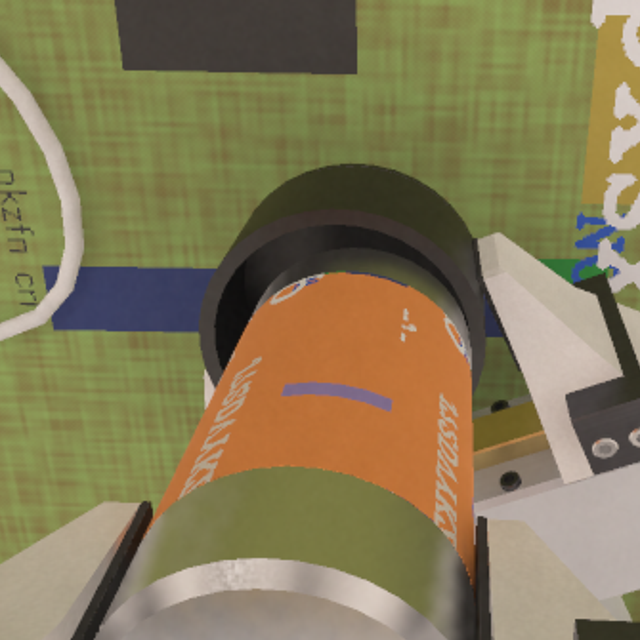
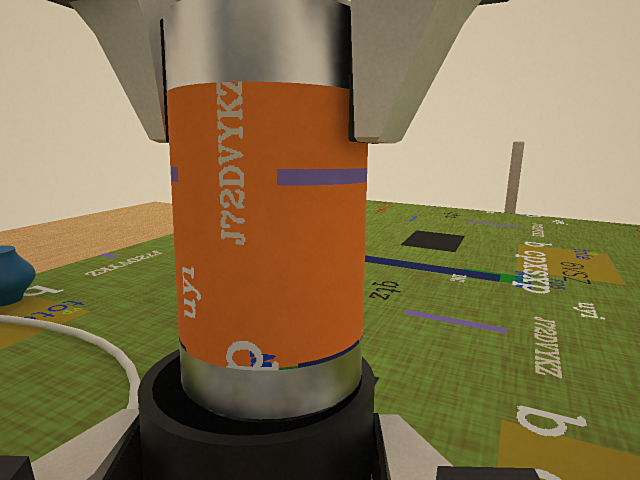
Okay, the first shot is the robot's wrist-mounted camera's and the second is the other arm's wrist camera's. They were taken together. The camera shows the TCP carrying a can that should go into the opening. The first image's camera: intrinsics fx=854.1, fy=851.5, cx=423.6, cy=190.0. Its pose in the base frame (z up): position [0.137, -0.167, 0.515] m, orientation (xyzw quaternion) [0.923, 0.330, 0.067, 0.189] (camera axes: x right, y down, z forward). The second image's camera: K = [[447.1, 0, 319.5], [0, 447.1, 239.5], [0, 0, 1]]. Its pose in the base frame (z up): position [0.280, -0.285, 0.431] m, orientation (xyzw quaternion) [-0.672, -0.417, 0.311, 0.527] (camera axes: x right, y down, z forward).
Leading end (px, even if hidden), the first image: [360, 344]
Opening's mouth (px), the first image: [341, 343]
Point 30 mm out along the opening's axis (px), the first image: [318, 433]
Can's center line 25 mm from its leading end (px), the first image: [344, 417]
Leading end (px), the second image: [273, 376]
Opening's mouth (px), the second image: [260, 373]
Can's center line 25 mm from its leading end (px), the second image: [272, 279]
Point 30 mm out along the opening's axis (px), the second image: [258, 257]
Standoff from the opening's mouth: 0.2 mm
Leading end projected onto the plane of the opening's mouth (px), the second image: [273, 376]
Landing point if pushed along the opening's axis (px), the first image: [360, 343]
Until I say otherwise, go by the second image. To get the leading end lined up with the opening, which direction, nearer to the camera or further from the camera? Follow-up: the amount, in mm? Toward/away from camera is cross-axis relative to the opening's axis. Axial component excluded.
2.0 mm further
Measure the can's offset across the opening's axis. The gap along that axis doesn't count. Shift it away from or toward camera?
Away
